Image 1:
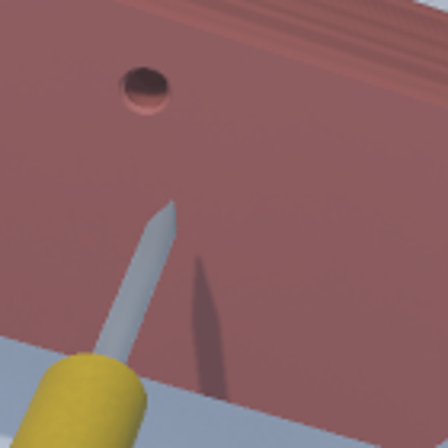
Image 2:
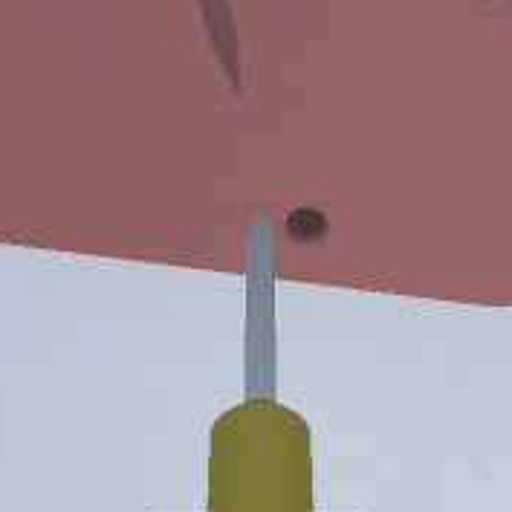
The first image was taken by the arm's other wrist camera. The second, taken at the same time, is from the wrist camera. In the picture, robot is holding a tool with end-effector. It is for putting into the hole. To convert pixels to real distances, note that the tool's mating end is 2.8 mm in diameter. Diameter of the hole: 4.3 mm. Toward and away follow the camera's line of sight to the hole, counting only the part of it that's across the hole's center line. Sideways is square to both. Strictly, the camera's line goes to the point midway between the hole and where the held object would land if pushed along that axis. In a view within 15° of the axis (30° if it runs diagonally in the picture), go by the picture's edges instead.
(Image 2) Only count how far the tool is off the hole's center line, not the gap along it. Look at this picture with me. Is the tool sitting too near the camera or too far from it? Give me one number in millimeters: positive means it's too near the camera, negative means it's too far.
+8 mm

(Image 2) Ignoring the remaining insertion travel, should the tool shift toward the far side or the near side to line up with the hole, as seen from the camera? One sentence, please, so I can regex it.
It should shift toward the far side.

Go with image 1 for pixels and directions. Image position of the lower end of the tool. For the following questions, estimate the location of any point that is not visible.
(172, 202)

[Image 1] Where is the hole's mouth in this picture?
(145, 91)

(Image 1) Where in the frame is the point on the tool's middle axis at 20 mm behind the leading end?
(115, 343)

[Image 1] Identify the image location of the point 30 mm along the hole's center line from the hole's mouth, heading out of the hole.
(48, 287)

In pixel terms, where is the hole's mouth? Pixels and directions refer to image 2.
(305, 225)

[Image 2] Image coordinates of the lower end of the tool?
(260, 214)

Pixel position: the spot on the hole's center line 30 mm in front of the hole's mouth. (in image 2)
(315, 467)

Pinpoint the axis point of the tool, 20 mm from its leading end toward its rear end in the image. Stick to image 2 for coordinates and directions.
(260, 374)

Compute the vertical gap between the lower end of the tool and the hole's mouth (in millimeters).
6

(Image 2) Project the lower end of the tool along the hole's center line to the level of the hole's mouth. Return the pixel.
(260, 172)

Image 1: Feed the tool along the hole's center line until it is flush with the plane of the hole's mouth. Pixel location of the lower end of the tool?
(187, 165)
